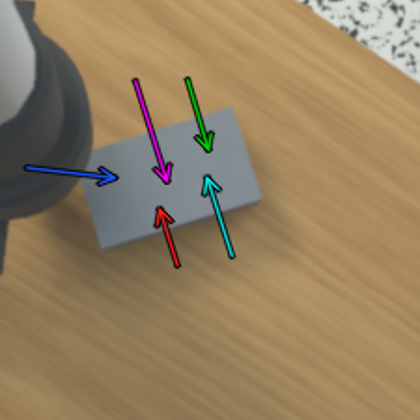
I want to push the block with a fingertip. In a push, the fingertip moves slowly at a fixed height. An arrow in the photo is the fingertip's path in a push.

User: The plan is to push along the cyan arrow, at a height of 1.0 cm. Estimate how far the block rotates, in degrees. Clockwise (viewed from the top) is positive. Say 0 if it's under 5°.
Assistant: -29
